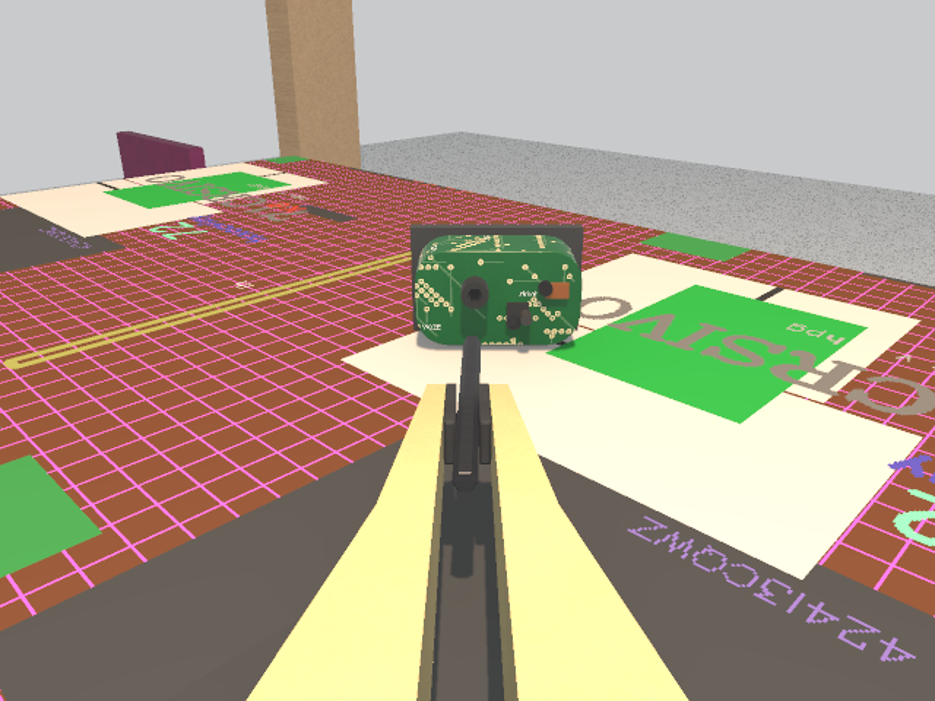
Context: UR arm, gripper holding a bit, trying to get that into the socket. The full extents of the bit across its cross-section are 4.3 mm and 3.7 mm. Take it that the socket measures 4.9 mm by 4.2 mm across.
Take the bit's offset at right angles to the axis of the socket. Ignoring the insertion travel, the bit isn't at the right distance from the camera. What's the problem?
It's too close to the camera.

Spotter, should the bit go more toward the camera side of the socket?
No

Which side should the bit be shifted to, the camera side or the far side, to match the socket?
The far side, 3.7 mm.

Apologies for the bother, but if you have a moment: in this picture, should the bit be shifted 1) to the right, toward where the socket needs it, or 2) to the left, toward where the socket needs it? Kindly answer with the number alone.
1

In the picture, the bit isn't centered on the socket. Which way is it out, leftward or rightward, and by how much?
Leftward, 1.0 mm

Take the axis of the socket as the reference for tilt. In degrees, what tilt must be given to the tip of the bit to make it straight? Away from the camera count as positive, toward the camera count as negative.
-3°
